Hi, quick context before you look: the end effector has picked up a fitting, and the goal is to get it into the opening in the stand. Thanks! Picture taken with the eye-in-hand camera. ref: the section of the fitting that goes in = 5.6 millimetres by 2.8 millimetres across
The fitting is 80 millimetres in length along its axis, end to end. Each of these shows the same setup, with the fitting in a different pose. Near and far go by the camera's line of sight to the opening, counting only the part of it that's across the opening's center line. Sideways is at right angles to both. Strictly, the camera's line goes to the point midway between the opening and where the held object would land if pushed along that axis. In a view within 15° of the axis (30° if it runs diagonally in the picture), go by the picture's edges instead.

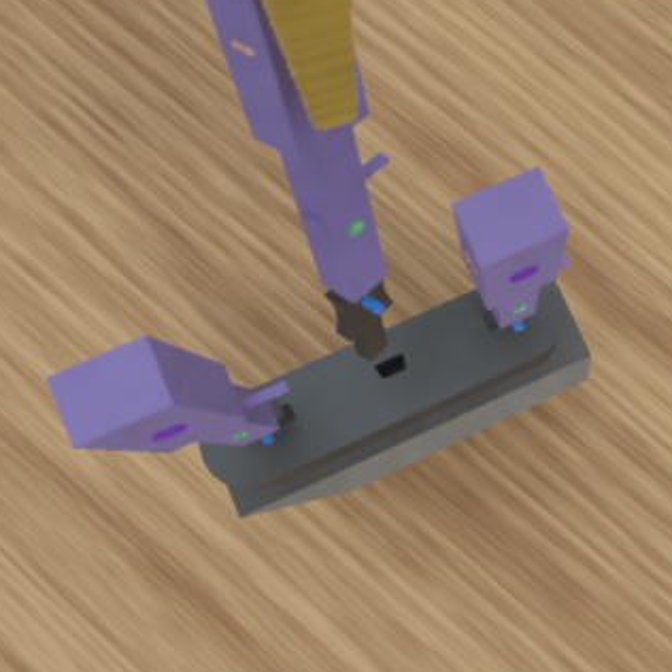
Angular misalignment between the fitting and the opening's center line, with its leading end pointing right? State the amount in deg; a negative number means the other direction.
3
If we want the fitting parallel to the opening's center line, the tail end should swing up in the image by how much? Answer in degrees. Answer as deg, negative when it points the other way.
-28
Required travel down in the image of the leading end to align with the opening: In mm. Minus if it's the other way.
0.0
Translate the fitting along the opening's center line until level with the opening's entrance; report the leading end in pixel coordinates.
(391, 366)

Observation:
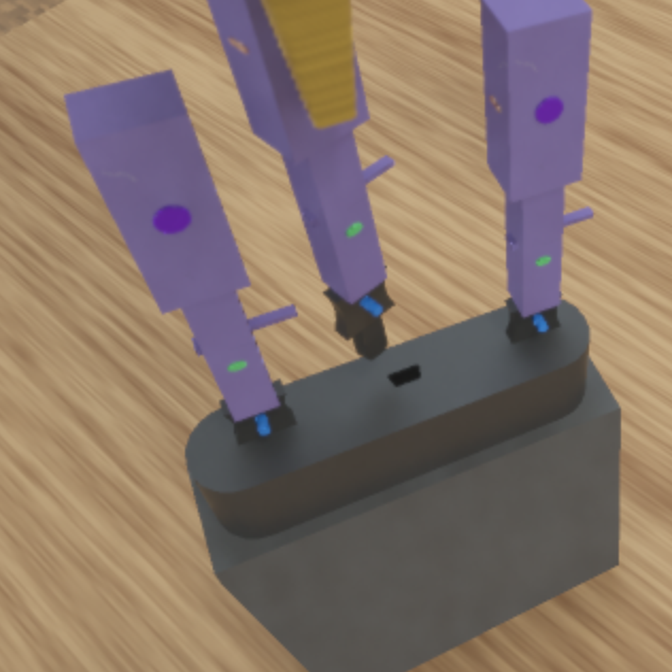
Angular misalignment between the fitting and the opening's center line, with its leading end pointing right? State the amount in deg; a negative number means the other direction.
2
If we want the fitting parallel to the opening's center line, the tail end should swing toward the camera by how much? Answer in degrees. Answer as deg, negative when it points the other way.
1
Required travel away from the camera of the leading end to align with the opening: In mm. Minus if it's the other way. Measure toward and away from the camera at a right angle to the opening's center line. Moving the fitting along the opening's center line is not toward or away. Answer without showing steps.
0.4
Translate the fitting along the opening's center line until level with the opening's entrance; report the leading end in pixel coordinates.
(382, 382)

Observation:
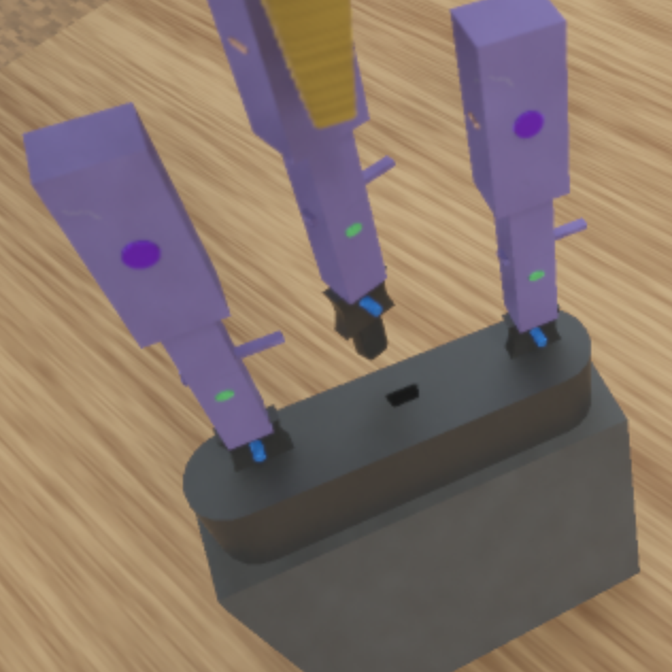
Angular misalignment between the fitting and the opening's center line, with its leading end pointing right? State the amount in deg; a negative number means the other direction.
-1
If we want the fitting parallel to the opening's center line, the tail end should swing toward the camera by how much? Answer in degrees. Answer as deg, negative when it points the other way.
0
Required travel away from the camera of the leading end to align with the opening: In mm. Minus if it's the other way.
-4.1
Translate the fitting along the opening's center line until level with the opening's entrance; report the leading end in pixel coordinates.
(384, 382)

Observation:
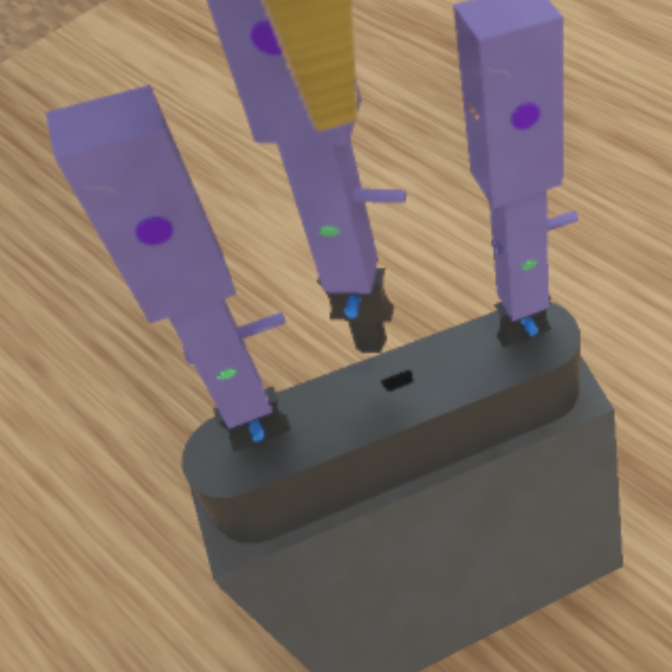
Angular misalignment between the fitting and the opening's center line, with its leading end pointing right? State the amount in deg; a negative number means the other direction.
0
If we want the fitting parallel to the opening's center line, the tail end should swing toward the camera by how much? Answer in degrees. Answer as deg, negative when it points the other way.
0
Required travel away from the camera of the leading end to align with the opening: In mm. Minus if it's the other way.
0.3
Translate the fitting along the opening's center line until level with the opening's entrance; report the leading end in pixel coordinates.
(382, 386)

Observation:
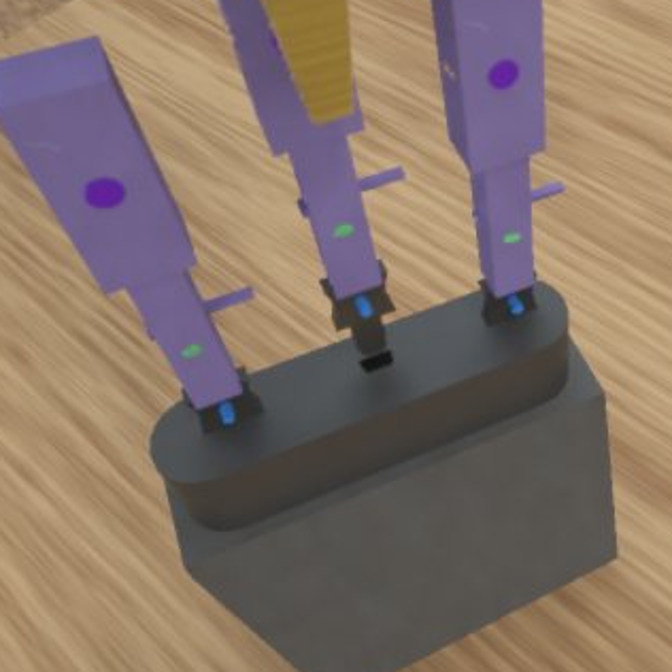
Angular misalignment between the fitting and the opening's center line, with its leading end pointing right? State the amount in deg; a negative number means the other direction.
0
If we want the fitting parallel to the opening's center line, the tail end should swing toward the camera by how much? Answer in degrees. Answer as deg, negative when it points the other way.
0
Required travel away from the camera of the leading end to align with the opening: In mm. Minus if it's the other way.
0.0
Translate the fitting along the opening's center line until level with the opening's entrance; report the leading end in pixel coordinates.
(377, 361)

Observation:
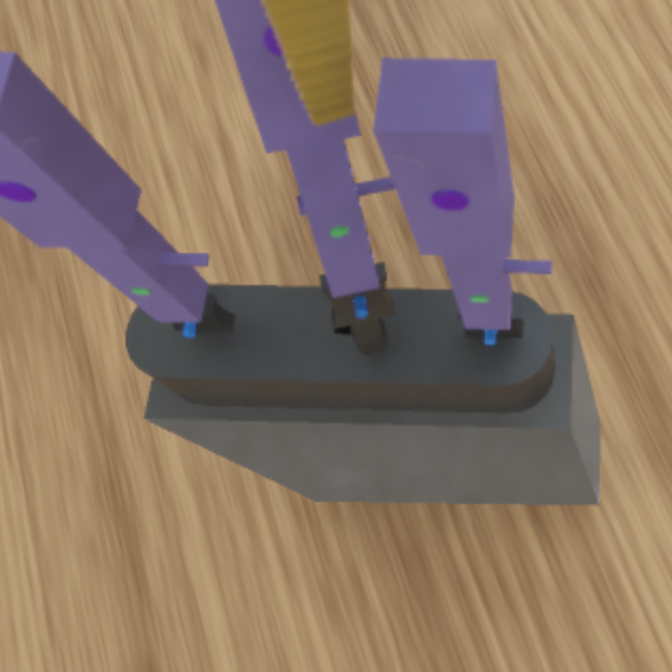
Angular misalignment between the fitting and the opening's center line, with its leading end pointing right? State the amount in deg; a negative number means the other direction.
-1
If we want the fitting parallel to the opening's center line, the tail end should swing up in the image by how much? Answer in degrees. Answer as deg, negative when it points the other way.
-17
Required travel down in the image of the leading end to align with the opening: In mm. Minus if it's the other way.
-4.6
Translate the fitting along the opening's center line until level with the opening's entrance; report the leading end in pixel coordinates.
(374, 350)

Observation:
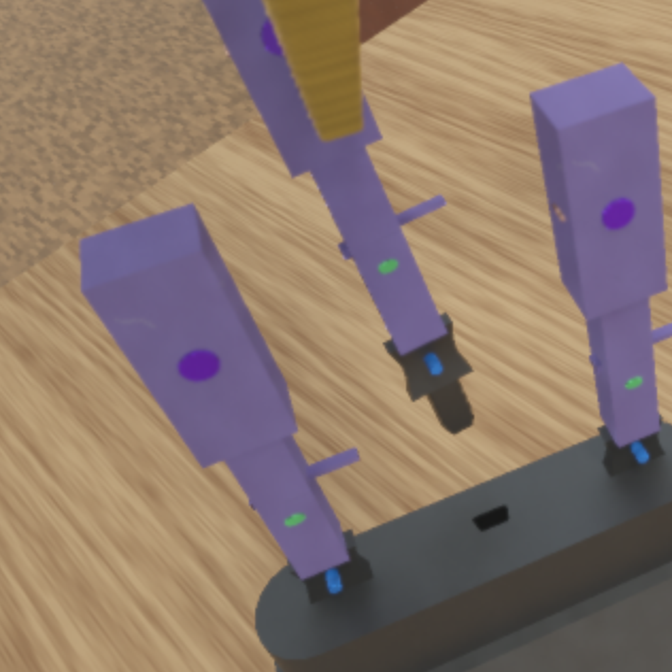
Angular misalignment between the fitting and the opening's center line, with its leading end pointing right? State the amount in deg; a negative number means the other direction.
5
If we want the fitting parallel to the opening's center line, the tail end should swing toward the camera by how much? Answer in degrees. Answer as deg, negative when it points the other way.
11
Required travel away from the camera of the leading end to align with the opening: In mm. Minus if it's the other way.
-8.0
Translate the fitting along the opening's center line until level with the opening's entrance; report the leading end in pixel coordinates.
(479, 480)

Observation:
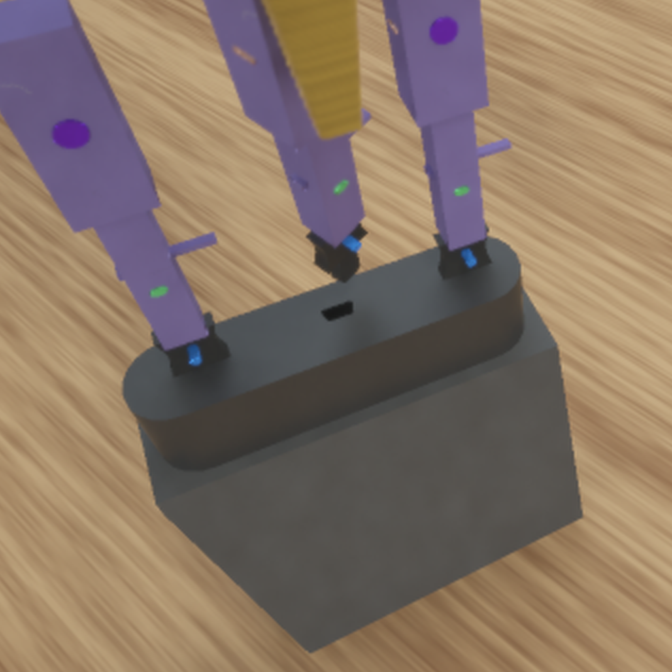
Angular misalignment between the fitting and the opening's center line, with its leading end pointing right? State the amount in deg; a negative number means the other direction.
0
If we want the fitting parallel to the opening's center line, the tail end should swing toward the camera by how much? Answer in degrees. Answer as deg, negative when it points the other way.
-15
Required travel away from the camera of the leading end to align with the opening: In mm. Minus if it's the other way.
-1.4
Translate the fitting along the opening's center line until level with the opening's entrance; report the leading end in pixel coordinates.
(355, 300)
